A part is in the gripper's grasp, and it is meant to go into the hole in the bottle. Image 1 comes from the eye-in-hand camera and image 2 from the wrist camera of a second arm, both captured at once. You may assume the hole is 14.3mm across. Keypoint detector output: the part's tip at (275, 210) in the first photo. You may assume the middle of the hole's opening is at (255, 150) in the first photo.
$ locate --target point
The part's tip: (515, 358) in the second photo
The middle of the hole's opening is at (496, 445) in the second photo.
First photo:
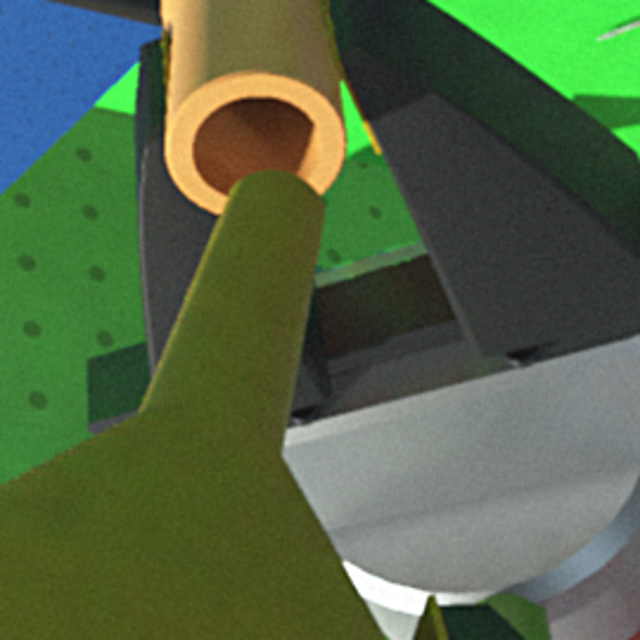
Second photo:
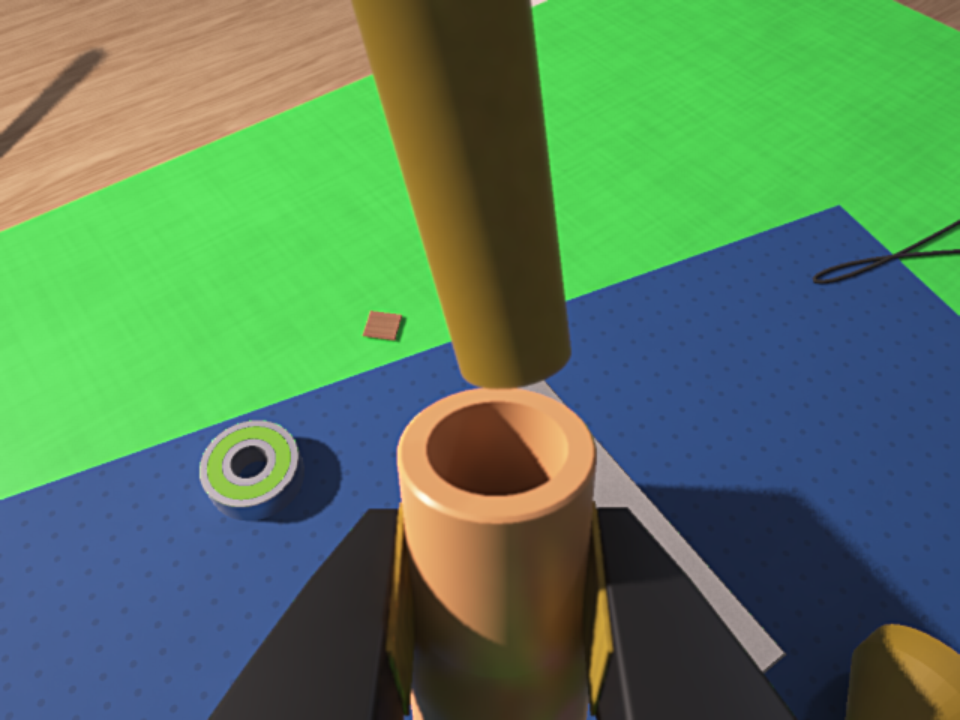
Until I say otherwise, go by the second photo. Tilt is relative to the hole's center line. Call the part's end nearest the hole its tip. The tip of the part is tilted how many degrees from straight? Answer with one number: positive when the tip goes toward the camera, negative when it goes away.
+5°
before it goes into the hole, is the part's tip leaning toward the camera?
yes
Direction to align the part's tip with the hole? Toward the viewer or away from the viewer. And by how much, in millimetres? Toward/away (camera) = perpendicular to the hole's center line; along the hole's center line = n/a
away, 1 mm
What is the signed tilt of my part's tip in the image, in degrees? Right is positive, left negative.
10°
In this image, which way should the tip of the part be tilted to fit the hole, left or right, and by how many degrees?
Left, 10 degrees
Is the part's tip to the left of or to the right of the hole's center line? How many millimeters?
right, 2 mm
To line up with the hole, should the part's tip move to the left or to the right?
left
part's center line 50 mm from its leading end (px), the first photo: (159, 605)
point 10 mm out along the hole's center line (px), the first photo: (257, 206)
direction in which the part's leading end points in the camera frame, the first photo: [0.29, -0.68, 0.67]
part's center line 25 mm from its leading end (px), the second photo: (457, 75)
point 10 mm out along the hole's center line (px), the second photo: (495, 364)
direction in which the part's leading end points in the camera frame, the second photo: [0.20, 0.85, 0.48]
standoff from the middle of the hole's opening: 11 mm
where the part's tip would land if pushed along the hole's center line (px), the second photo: (514, 448)
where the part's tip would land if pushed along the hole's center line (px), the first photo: (272, 148)
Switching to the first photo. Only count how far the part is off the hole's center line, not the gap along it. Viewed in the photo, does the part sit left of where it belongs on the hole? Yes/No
No
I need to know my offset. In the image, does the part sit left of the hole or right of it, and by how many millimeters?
Right of it, 2 mm
